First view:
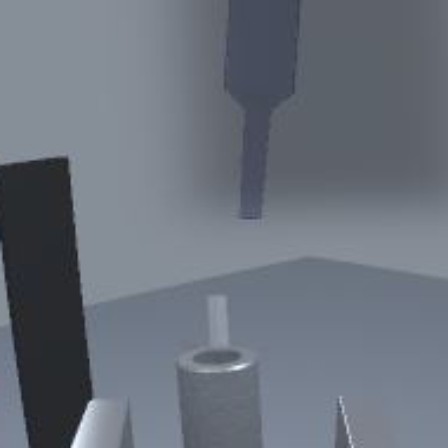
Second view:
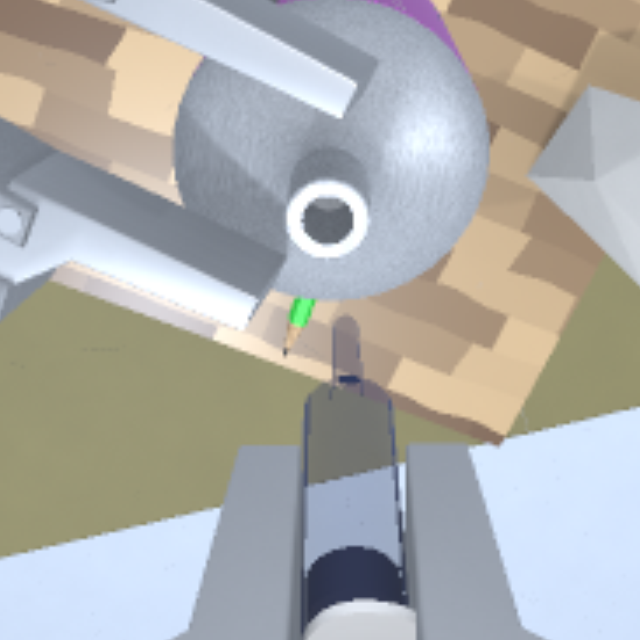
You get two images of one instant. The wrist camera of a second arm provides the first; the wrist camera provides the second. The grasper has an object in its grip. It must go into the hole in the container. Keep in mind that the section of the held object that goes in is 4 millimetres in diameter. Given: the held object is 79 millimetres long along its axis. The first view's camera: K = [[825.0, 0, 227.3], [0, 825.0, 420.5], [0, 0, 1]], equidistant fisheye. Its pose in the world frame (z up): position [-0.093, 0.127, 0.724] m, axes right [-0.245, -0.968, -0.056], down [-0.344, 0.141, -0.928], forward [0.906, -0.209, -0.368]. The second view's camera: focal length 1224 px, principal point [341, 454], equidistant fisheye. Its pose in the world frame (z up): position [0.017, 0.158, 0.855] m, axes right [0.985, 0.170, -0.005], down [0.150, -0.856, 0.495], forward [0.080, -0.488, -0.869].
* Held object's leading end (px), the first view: [250, 218]
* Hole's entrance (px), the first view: [216, 356]
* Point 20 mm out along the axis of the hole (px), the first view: [207, 226]
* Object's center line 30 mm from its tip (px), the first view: [263, 24]
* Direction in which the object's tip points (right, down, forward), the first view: [-0.06, 0.95, 0.30]
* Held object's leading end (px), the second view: [345, 325]
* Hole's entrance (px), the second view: [327, 220]
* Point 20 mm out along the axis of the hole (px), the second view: [325, 268]
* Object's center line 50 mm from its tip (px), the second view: [354, 589]
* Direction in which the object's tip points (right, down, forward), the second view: [-0.02, -0.61, 0.79]
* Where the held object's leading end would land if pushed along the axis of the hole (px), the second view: [345, 272]
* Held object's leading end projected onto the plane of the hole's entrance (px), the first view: [257, 344]
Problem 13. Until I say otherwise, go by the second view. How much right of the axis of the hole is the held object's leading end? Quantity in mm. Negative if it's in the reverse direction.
2.7
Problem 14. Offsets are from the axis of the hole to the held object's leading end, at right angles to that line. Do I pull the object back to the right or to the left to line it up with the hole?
left
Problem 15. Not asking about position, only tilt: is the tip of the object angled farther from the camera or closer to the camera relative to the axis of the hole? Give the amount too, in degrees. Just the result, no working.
Closer, 8.4°
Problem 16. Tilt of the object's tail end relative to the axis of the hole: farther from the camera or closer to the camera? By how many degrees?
Farther, 8.4°
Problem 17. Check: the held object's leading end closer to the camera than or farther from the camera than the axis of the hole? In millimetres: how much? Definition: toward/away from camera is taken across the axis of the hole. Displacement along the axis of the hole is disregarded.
Farther, 8.0 mm
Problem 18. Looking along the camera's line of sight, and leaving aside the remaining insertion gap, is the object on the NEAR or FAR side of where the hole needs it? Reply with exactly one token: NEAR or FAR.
FAR
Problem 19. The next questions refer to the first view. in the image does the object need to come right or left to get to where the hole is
left
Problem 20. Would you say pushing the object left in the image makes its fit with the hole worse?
No
